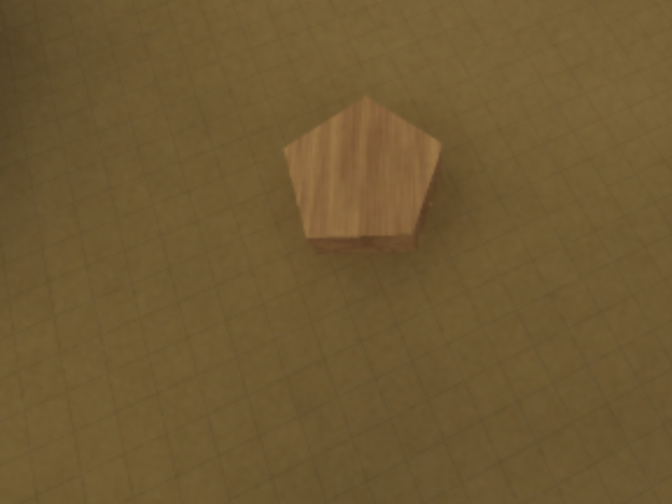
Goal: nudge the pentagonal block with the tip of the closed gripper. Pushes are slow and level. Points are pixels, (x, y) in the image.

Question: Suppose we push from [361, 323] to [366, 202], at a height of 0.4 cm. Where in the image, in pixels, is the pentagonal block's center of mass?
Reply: [365, 180]

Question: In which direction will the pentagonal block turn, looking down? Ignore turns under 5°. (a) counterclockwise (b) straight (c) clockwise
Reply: b
